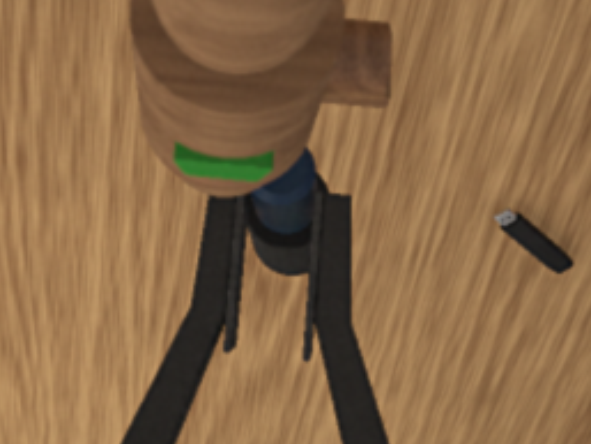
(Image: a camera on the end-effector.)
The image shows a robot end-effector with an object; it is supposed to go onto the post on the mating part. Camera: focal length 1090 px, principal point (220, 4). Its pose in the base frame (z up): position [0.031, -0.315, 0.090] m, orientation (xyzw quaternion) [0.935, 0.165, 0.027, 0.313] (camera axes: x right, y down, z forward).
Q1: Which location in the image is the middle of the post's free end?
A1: (280, 167)
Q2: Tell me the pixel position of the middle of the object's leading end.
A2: (224, 135)
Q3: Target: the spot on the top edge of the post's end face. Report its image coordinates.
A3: (279, 141)
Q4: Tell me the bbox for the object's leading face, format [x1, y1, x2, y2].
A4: [162, 77, 286, 197]
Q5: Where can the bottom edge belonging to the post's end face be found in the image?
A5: (280, 194)
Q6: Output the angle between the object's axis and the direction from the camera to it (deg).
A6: 18 deg
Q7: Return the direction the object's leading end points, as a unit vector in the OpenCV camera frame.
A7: [-0.03, 0.42, 0.91]
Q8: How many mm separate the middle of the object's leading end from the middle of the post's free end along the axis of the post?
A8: Unclear from nearly end-on: roughly 1 to 27 mm. A side view would settle it.
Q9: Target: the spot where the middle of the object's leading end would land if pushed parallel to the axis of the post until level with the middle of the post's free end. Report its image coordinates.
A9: (233, 163)
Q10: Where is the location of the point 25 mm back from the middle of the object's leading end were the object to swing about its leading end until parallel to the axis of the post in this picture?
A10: (212, 99)
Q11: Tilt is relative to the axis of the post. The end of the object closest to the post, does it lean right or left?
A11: It leans left.
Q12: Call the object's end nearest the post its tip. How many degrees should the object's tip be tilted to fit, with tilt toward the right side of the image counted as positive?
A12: 7°
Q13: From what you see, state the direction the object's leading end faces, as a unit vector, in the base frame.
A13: [0.23, -0.85, -0.47]
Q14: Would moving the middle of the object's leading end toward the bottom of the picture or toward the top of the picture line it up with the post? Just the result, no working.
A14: Down
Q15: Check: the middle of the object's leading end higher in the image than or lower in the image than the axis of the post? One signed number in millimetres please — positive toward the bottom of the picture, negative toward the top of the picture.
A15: -1.3
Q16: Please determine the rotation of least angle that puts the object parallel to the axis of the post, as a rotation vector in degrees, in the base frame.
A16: [4, -2, 6]
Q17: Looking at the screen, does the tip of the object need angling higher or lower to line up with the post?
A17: Higher
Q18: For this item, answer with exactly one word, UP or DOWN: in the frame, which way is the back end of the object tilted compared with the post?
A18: UP
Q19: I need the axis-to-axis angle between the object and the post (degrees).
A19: 7 deg
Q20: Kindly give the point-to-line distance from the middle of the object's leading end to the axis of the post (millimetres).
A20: 10.7 mm
